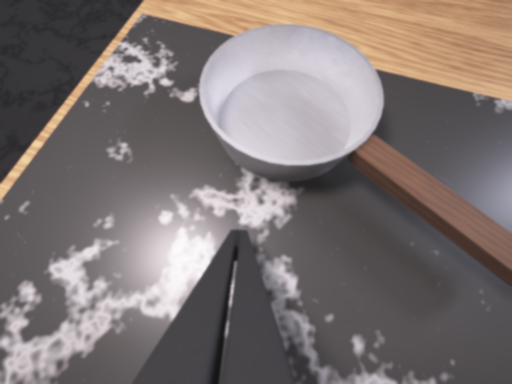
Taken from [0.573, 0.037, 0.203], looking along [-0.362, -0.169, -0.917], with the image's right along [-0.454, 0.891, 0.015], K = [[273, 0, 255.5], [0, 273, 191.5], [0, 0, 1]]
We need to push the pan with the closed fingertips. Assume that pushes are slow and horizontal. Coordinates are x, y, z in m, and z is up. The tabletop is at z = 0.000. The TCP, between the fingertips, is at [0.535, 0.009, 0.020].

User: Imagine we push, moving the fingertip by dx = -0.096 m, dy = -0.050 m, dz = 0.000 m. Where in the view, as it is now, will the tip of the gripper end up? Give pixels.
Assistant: [240, 109]

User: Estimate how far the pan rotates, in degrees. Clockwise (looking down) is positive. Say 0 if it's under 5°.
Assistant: 31
